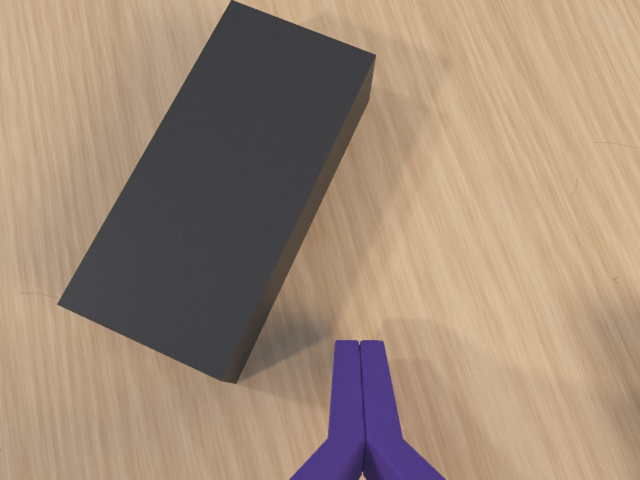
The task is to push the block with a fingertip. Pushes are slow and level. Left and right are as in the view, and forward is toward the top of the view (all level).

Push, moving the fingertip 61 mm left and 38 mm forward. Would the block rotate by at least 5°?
Yes.
